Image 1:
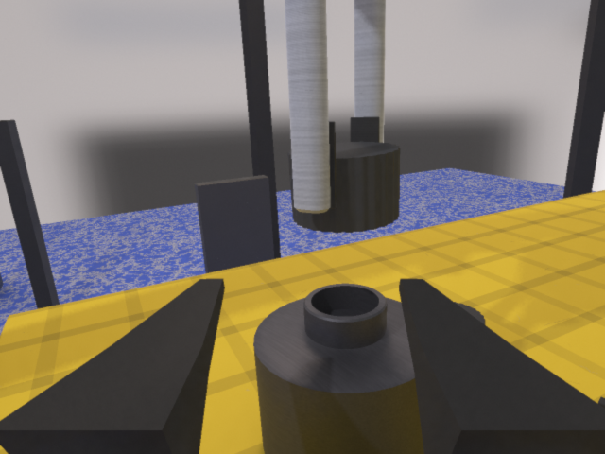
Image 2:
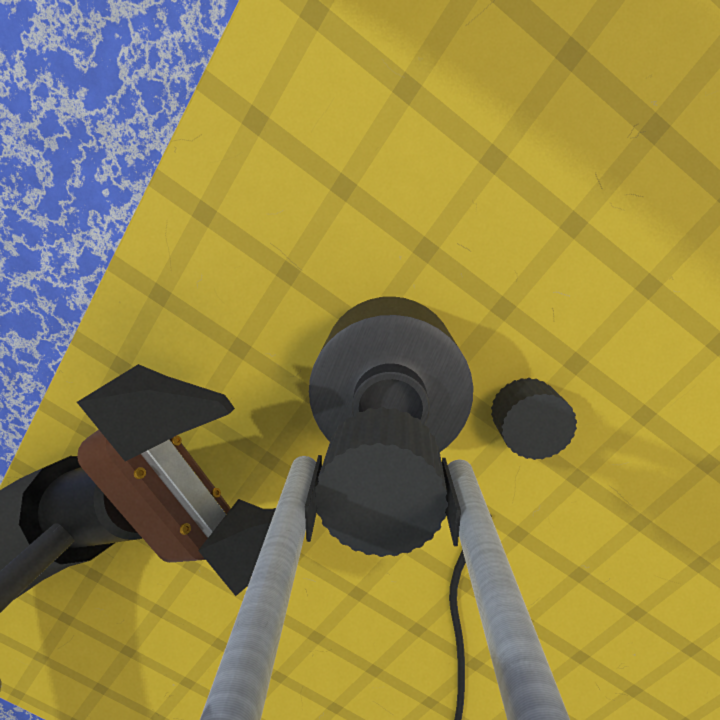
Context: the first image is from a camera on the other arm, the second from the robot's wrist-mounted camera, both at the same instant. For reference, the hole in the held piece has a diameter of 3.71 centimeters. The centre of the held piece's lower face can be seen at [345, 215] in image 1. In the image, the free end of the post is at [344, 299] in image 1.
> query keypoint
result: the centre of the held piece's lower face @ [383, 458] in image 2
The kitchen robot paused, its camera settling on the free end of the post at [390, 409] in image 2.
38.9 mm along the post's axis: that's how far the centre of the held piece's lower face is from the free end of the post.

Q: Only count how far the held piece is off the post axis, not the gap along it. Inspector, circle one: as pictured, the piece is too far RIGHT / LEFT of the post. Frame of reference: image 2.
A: Left

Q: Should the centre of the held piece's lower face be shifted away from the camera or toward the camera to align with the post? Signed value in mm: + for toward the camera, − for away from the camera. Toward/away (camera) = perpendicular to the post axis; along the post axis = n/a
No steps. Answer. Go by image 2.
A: 2

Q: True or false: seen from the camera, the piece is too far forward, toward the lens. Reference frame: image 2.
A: False

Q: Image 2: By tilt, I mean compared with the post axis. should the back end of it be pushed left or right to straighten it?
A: right

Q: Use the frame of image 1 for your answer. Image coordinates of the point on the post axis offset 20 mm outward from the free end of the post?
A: [344, 256]

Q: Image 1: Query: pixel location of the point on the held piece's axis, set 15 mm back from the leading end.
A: [344, 178]

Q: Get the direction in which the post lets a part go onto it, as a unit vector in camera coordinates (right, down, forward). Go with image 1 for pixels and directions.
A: [0.04, 0.95, 0.30]

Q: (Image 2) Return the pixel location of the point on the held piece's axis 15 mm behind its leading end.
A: [381, 482]

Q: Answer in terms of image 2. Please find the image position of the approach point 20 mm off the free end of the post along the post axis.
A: [391, 429]

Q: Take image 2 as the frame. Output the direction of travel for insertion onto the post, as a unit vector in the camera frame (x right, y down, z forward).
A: [0.06, -0.31, 0.95]

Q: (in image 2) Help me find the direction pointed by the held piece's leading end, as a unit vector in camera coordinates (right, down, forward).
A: [0.09, -0.30, 0.95]

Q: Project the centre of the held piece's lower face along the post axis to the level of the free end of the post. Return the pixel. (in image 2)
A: [383, 413]

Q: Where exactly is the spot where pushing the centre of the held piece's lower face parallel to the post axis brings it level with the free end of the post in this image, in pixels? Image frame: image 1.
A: [347, 304]
